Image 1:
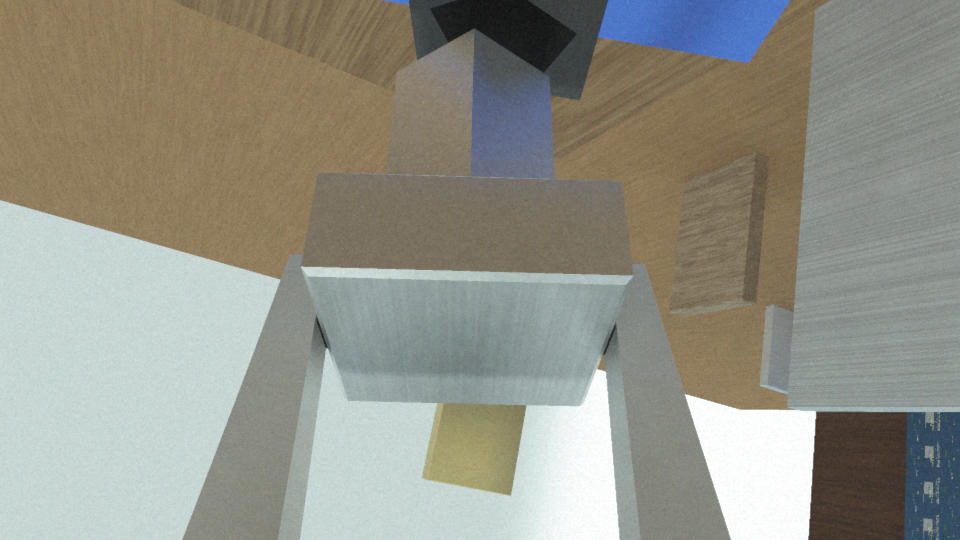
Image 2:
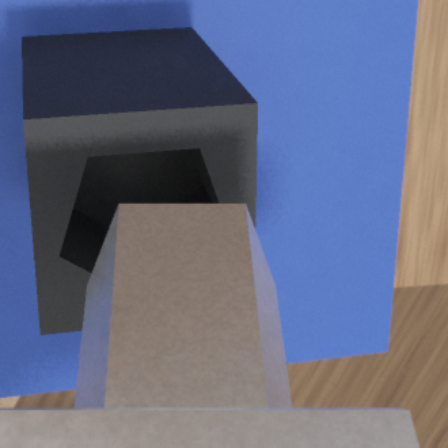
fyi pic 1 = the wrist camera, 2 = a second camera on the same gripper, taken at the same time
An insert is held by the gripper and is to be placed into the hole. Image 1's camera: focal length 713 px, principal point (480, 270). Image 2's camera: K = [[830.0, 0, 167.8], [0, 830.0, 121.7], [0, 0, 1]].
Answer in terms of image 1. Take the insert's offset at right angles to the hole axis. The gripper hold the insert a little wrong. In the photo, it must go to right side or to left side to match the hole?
Right side
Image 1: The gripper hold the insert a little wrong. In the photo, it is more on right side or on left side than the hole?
Left side
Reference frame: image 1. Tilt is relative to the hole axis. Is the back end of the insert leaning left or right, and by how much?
Right, 8°
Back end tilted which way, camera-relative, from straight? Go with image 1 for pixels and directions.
Toward the camera.
